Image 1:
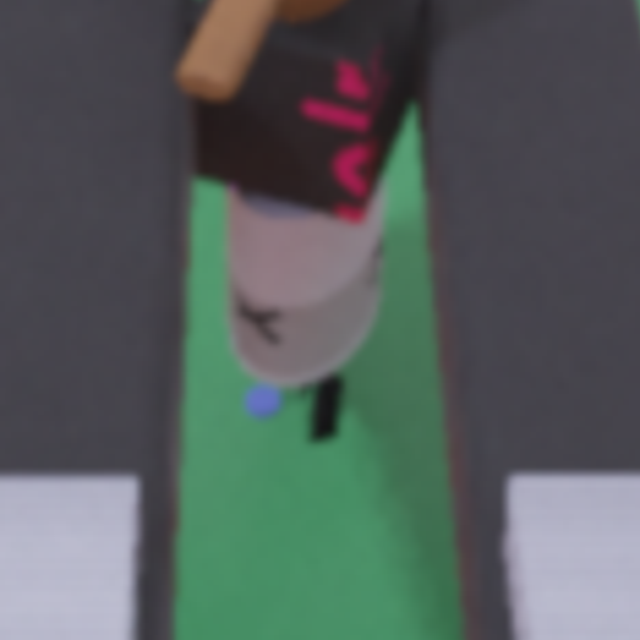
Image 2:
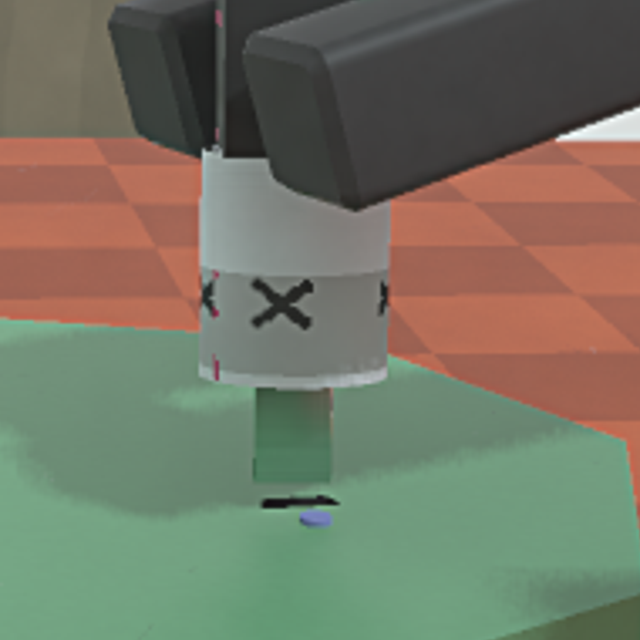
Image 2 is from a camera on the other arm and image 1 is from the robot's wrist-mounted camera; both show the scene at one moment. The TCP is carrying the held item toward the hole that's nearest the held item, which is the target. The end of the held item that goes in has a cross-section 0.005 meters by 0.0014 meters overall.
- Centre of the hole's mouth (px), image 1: (326, 406)
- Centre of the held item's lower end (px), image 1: (304, 372)
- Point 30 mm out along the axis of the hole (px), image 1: (286, 56)
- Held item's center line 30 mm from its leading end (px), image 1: (309, 17)
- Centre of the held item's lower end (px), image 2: (291, 480)
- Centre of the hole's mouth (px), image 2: (297, 502)
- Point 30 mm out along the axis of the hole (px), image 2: (318, 40)
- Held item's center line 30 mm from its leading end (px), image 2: (299, 8)
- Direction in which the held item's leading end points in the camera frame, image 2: [-0.01, 0.99, 0.11]
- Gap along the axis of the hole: 1.9 mm
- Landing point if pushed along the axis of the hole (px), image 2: (290, 509)
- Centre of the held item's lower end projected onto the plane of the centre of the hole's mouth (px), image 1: (306, 392)
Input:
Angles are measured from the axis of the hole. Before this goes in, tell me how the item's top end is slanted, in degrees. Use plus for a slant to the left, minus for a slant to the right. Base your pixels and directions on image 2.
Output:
+2°
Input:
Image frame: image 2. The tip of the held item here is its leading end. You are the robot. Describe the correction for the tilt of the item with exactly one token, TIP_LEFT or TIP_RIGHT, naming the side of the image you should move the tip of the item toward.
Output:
TIP_LEFT
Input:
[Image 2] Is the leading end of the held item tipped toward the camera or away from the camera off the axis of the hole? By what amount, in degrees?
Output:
Toward, 4°
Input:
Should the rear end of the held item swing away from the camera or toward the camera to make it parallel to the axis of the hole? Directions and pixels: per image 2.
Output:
Toward
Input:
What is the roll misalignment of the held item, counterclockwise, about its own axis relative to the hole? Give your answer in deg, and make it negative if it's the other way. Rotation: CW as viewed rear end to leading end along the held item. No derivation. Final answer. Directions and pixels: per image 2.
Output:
-14
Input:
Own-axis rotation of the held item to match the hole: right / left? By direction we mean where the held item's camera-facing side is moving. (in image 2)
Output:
Right
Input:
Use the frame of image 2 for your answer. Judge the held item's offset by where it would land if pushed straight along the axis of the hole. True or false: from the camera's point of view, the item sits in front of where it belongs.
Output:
True
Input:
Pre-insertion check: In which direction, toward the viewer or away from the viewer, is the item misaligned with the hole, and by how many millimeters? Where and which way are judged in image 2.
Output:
Toward the viewer, 1.5 mm
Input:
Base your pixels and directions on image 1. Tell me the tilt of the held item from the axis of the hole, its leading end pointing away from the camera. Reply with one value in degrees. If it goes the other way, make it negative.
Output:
1
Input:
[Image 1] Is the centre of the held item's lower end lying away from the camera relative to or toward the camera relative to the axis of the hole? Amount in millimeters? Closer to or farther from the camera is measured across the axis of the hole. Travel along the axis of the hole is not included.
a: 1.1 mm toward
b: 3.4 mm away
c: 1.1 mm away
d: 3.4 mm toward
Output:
c
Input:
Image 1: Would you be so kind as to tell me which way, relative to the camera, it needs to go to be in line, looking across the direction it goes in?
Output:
Toward the camera
